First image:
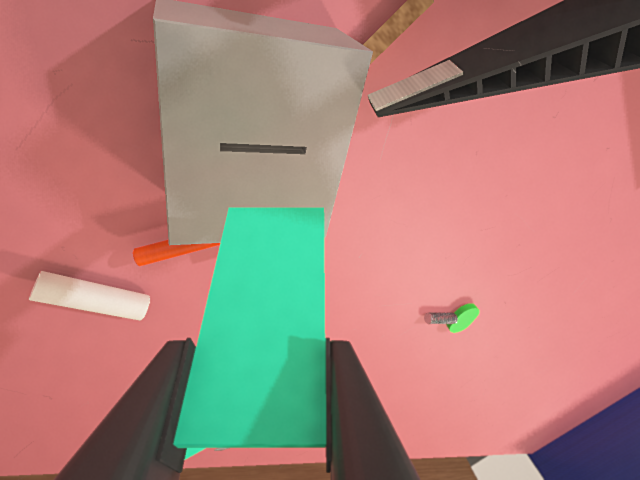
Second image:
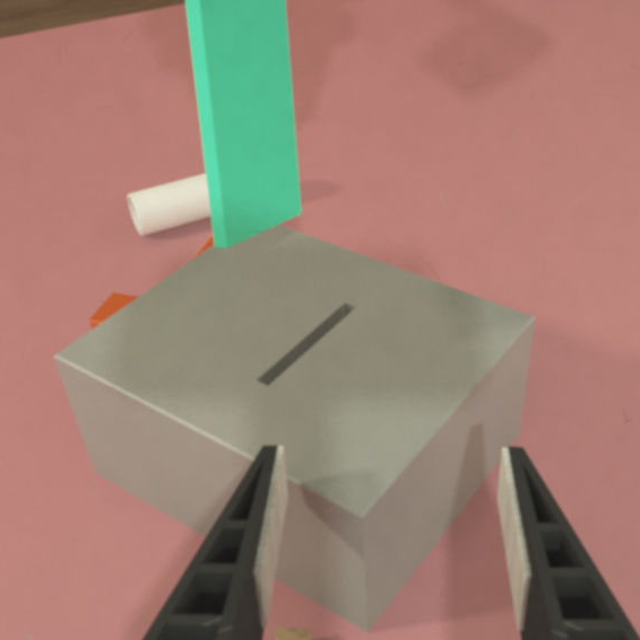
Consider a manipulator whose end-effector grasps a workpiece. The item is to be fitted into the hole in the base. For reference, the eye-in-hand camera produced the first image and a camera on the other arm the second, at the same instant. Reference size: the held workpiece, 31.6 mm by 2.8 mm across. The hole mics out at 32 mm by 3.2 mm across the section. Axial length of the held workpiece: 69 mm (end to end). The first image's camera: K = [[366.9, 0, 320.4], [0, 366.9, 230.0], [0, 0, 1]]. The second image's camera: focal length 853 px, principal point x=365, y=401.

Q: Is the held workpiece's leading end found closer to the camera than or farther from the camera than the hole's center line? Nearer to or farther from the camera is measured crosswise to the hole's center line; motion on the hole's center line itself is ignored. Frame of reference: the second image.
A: farther
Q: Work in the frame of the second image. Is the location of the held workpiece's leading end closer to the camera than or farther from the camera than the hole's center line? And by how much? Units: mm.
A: farther, 6 mm
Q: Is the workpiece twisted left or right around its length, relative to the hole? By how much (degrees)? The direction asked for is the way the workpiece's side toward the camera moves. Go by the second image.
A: right, 13°
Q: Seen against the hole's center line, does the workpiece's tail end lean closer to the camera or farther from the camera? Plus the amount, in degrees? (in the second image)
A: farther, 19°
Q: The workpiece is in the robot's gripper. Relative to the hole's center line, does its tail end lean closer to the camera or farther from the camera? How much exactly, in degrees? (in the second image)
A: farther, 19°
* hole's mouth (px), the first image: x=264, y=148
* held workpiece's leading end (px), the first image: x=276, y=210
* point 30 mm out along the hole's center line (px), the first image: x=283, y=193
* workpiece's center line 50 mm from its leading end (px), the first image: x=260, y=356
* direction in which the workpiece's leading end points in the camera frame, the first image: [0.00, -0.75, 0.66]
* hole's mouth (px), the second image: x=308, y=341
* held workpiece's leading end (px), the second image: x=261, y=229
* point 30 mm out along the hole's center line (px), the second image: x=297, y=222
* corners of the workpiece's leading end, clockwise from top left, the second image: x=214, y=248, x=290, y=213, x=301, y=214, x=227, y=248
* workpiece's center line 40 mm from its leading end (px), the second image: x=240, y=14
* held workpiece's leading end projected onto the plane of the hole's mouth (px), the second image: x=273, y=327
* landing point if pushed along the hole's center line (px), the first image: x=262, y=172
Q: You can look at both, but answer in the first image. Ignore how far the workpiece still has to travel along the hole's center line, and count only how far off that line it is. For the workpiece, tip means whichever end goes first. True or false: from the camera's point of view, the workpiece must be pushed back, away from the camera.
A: False
